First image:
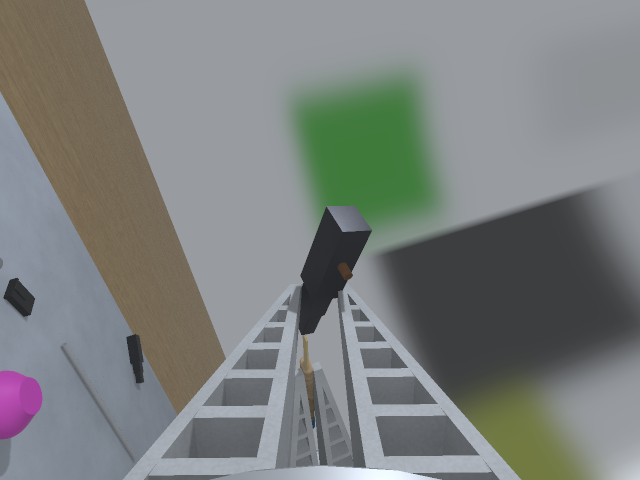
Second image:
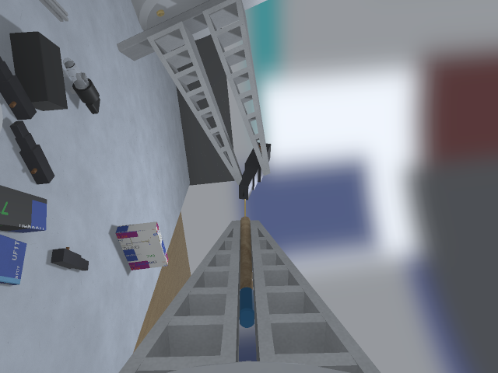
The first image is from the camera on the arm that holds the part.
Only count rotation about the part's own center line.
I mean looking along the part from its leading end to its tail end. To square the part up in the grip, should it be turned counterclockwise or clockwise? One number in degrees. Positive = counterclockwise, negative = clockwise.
23
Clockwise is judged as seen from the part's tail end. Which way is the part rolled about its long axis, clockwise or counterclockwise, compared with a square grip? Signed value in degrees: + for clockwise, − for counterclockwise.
-23
